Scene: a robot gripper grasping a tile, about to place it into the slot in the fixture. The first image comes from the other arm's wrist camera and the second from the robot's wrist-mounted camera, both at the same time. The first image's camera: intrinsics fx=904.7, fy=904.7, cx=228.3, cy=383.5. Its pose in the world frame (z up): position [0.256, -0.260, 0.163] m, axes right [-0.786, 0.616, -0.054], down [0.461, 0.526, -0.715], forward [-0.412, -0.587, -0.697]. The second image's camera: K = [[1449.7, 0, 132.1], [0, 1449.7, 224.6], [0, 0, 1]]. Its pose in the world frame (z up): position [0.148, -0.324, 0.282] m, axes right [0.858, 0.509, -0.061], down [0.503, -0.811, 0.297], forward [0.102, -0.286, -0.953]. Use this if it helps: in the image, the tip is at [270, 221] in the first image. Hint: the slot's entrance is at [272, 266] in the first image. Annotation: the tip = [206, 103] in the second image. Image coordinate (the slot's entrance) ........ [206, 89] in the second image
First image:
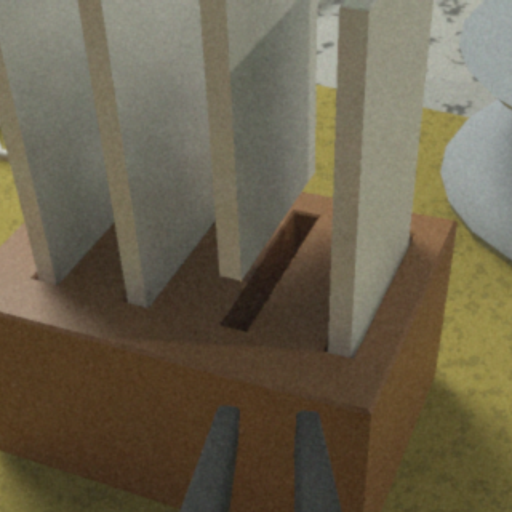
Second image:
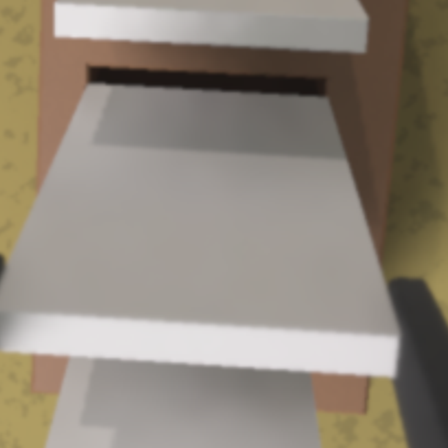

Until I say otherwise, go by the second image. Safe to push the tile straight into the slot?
Yes. It's lined up and straight, so guide it straight in.
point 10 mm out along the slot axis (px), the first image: [271, 221]
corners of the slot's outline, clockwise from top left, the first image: [294, 211], [318, 215], [246, 330], [219, 323]
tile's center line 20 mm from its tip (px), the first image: [268, 118]
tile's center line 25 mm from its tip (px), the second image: [203, 144]
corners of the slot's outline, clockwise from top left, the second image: [88, 65], [327, 79], [324, 112], [87, 98]
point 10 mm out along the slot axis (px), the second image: [205, 103]
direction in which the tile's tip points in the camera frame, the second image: [0.06, -0.30, 0.95]
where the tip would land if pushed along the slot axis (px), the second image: [207, 89]
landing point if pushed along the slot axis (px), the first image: [271, 266]
